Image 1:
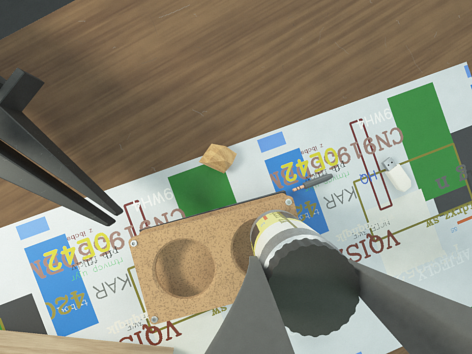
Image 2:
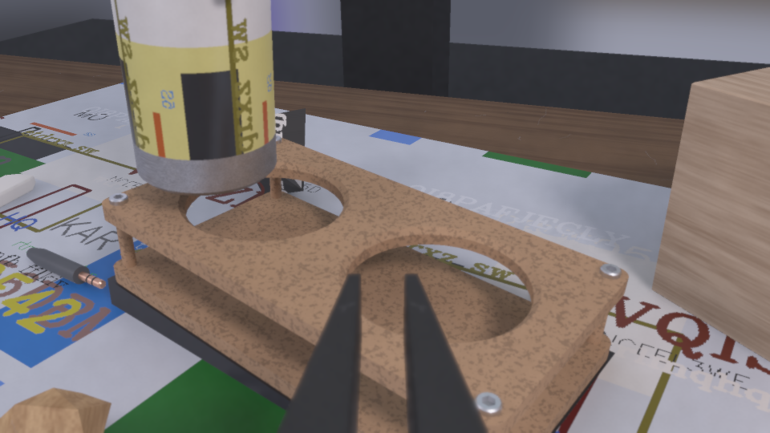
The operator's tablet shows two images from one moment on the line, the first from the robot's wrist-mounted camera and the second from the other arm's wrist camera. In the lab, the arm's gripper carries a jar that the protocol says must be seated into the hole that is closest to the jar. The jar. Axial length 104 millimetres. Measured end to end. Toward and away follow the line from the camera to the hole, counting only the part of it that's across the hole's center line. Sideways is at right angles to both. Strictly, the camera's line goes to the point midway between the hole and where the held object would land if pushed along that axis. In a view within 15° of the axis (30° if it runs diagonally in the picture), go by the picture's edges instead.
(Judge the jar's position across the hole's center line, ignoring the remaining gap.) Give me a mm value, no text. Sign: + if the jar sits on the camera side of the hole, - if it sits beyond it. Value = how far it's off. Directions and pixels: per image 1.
9.4
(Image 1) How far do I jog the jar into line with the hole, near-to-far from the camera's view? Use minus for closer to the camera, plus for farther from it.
+9.4 mm
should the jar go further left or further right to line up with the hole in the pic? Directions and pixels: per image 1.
further left
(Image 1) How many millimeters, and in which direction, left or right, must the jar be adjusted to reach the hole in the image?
17.2 mm, left
